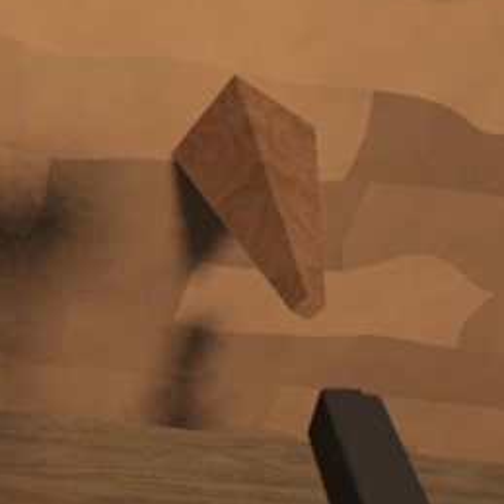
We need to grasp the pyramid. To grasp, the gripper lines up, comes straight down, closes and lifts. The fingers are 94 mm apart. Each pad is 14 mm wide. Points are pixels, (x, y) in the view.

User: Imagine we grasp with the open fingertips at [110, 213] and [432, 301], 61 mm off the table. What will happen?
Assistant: It's held firmly, and lifts cleanly.
